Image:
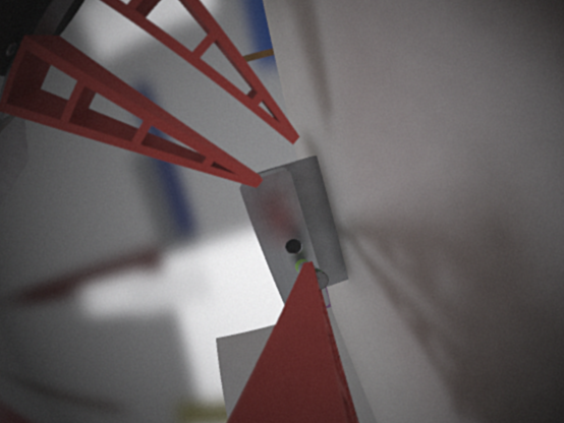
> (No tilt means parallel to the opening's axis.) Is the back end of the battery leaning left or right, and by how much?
Right, 8.1°
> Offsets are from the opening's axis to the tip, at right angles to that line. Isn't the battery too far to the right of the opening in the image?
Yes
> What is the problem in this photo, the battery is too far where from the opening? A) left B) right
B
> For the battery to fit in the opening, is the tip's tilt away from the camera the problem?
Yes
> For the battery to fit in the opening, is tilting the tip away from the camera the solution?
No
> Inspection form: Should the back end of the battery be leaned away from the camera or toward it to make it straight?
The back end should be leaned 15.2° away from the camera.
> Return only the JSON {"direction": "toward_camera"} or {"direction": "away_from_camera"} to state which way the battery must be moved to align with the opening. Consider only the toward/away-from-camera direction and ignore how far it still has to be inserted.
{"direction": "toward_camera"}
